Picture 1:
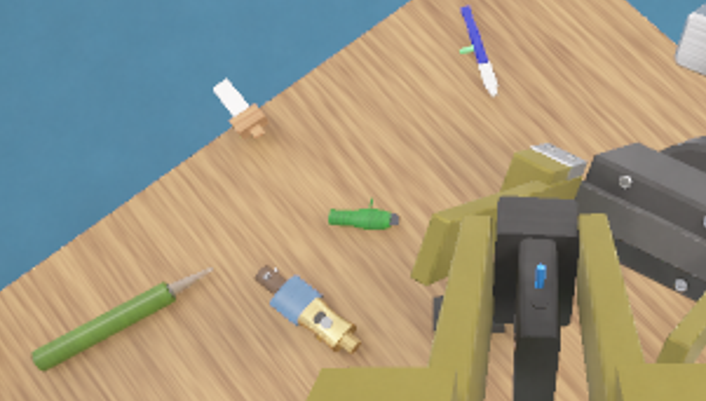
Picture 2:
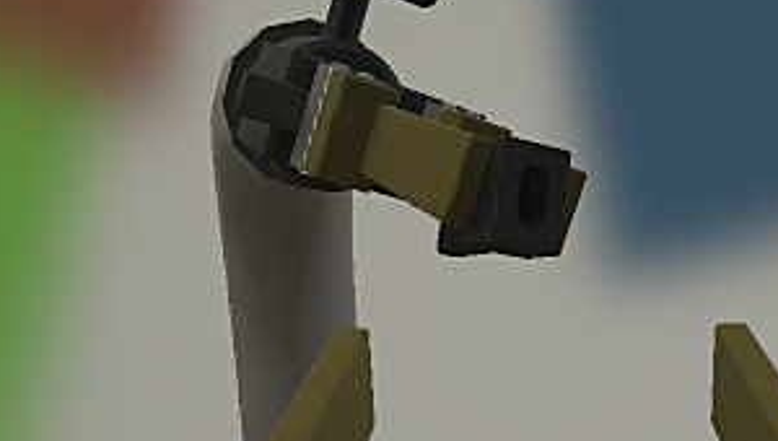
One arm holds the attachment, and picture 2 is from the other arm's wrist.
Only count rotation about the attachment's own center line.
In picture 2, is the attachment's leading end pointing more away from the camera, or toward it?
toward
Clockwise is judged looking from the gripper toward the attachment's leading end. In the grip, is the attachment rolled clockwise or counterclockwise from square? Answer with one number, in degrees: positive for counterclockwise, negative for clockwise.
-5
